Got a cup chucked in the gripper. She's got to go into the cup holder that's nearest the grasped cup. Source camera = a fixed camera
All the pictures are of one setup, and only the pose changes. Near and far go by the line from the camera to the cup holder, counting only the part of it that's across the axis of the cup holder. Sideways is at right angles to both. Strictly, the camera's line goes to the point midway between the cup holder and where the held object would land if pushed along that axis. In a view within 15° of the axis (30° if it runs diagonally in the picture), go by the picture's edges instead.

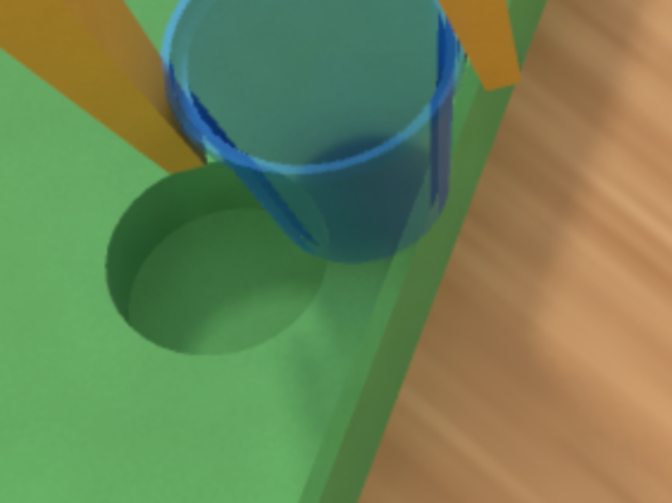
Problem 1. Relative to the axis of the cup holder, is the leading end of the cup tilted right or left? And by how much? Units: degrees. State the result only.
right, 1°

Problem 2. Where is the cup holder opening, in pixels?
(217, 256)

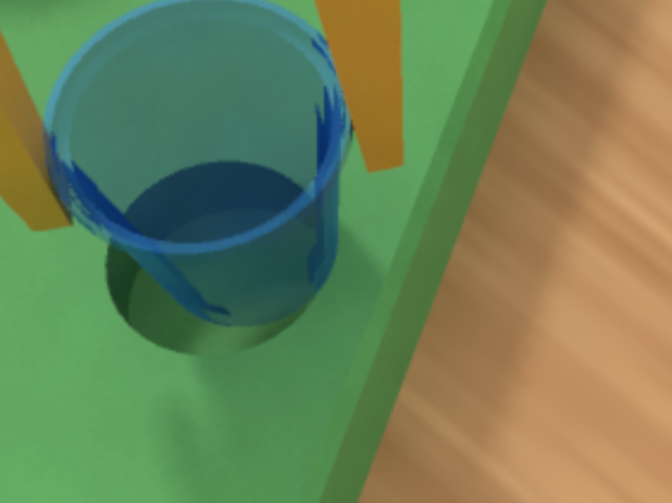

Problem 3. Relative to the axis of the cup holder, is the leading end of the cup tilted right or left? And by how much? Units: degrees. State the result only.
0°

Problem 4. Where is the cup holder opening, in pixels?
(217, 256)

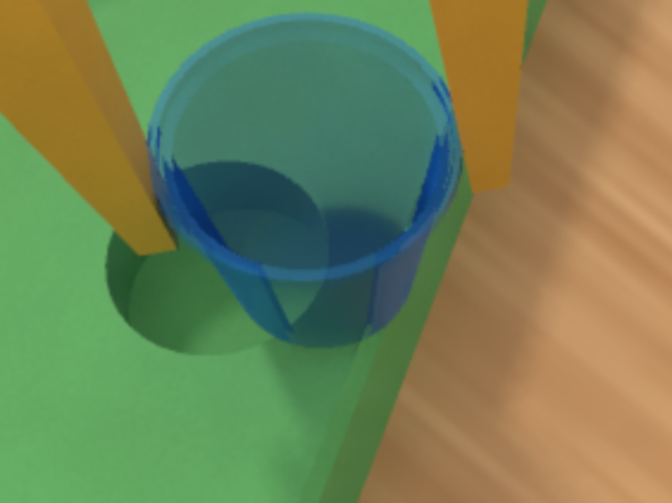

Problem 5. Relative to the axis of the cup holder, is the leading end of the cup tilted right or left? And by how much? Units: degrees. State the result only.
left, 5°

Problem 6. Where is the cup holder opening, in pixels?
(217, 256)

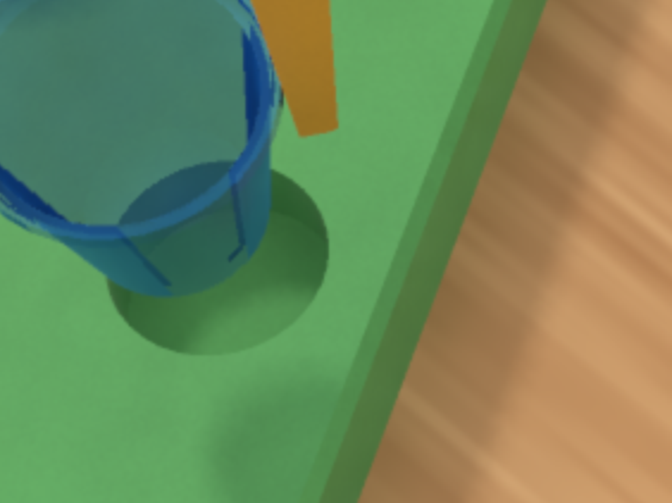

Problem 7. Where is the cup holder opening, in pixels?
(217, 256)

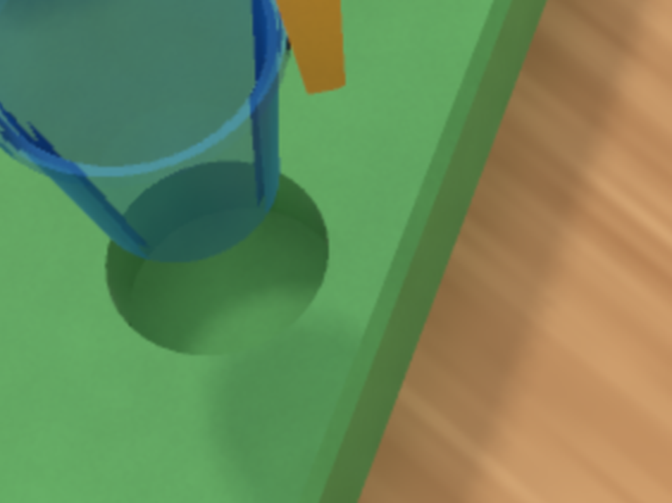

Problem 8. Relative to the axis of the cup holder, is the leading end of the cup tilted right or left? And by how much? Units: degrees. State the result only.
0°

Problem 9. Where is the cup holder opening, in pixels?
(217, 256)

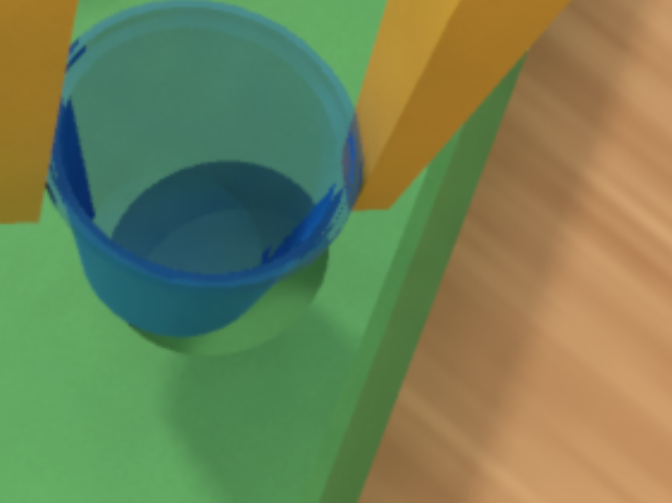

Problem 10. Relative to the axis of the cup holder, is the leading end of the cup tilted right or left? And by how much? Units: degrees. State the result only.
left, 15°

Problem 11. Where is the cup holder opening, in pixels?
(217, 256)
